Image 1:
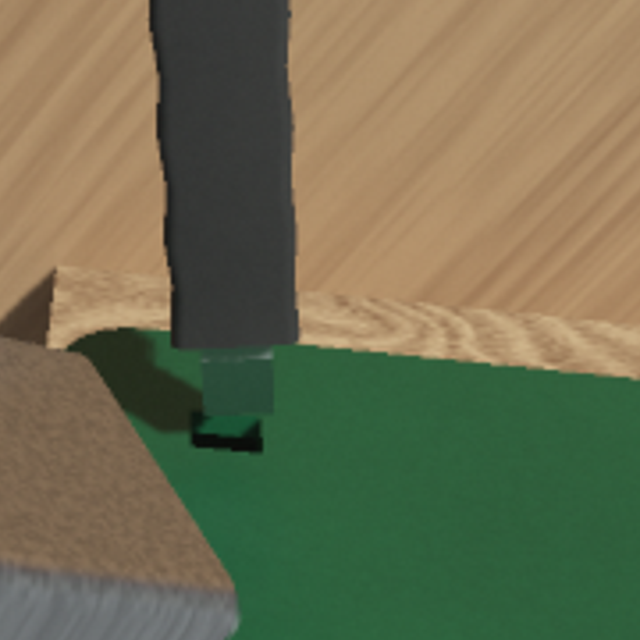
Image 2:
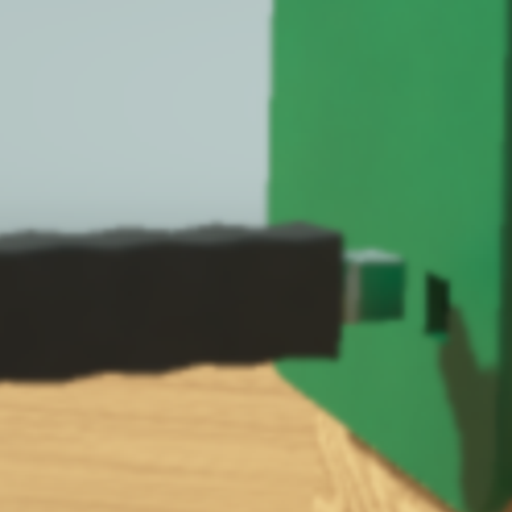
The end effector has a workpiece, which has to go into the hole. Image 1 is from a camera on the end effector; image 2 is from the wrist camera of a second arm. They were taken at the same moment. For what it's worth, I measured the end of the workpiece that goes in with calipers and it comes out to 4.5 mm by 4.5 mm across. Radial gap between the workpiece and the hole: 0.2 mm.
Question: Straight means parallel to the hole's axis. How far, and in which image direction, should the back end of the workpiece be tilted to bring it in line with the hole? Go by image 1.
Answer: 10° to the right
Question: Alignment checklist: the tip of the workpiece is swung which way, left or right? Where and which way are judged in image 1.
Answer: right
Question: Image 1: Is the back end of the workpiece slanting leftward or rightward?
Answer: It slants leftward.
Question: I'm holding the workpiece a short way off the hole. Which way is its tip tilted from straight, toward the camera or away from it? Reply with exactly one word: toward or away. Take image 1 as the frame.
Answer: away
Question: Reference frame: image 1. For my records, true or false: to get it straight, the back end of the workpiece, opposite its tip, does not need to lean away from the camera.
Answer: False
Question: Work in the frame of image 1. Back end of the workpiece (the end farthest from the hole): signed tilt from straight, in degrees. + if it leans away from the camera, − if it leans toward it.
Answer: -2°
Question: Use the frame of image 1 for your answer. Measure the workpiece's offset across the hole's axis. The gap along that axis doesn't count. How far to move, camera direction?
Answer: 1.8 mm away from the camera.
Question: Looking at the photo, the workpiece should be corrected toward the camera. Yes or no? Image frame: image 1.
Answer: No
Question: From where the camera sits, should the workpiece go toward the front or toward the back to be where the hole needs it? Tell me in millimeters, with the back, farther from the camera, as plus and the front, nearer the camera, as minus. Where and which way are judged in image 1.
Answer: +1.8 mm
